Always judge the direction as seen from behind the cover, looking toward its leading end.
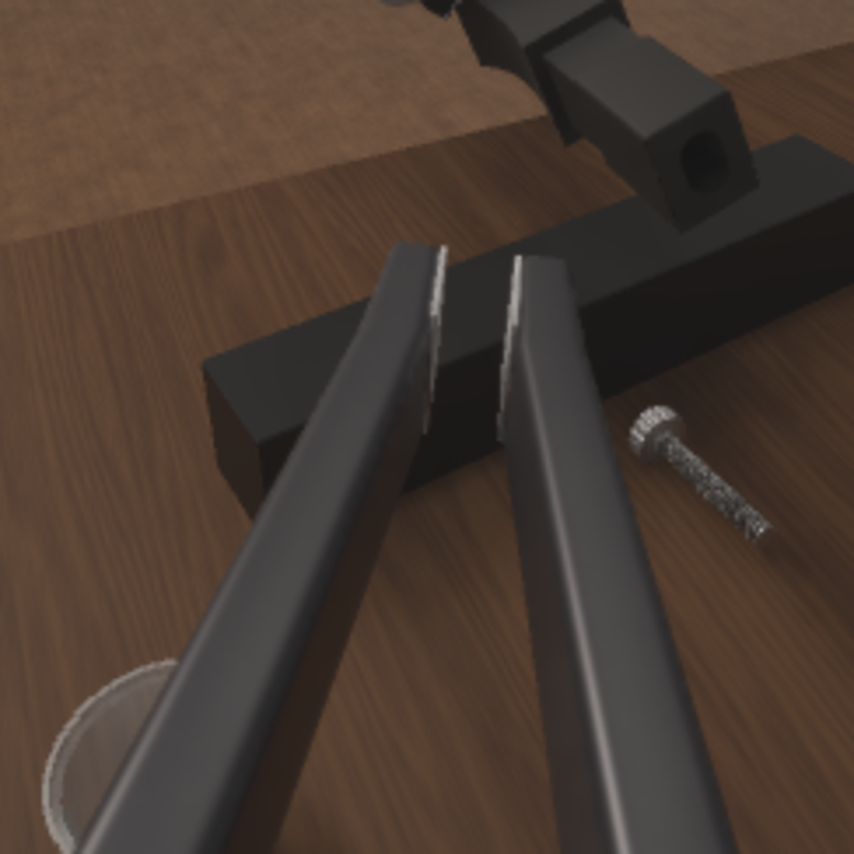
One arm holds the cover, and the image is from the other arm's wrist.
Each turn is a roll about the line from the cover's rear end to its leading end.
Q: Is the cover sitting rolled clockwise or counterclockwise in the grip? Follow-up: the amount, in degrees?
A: Counterclockwise, 28°
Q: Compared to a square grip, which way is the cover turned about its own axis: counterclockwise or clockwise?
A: Counterclockwise
